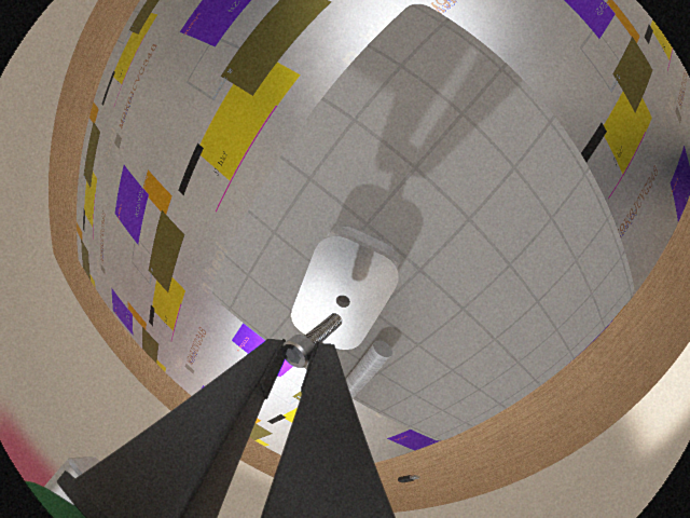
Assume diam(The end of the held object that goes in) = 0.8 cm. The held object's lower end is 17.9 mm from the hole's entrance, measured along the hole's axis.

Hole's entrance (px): (342, 301)
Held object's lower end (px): (335, 319)
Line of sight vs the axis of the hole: 34°
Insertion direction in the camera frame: [0.19, -0.37, 0.91]
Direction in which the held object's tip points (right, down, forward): [0.42, -0.18, 0.89]
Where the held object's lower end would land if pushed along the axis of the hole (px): (342, 301)

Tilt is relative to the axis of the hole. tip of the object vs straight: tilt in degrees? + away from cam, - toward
+5°

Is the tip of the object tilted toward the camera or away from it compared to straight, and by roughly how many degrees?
Away from the camera, 5°

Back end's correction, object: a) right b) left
a

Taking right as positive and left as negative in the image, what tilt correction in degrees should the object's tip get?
-16°

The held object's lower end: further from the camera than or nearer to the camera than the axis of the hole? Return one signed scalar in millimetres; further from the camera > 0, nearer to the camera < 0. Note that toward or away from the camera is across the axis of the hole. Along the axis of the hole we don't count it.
0.0
